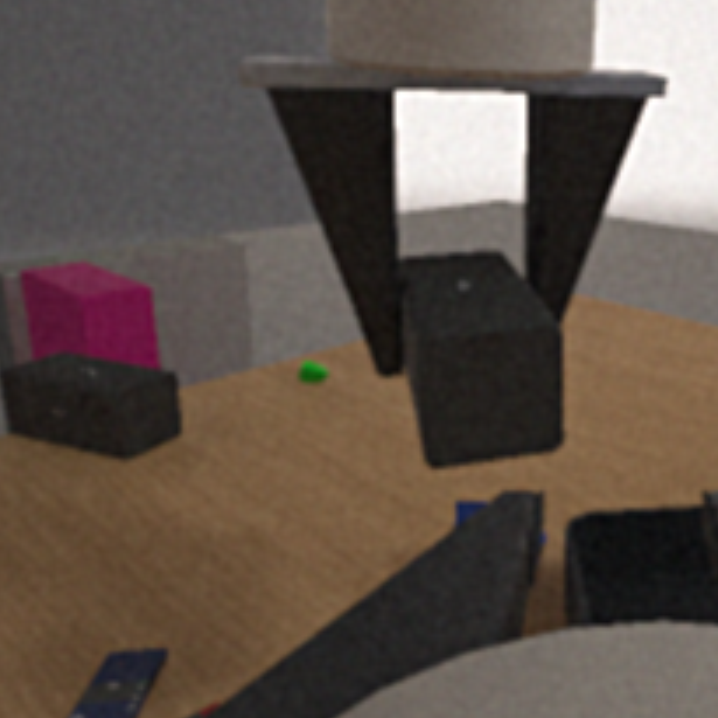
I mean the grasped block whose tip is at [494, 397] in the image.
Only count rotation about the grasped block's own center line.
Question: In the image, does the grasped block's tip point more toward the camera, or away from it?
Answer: Toward
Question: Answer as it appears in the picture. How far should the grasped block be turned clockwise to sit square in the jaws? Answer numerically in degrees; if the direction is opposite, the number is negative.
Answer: 2
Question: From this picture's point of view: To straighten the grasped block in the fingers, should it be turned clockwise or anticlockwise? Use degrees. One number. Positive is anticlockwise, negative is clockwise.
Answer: -2
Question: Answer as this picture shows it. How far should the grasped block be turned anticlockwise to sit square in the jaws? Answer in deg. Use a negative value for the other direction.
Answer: -2
